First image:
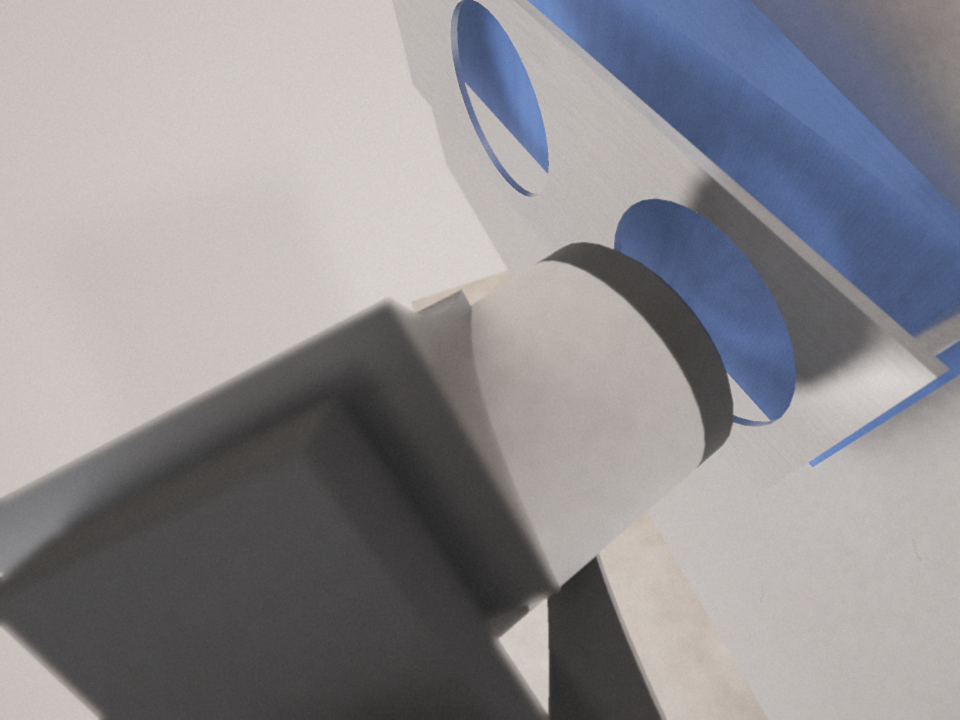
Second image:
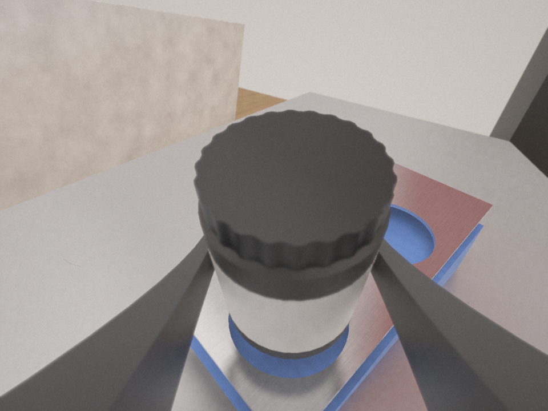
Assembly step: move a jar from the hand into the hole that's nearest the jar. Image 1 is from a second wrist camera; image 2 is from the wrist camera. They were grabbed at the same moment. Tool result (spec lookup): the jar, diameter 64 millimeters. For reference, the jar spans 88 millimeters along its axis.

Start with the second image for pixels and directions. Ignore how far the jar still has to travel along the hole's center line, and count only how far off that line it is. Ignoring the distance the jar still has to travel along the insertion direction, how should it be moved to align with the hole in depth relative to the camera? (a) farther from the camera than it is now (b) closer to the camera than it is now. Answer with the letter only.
b

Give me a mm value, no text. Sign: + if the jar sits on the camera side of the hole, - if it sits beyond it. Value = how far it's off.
-0.7

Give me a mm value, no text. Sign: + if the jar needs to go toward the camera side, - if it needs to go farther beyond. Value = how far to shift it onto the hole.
0.7

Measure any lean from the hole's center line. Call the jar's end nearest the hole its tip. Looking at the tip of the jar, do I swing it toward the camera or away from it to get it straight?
Toward
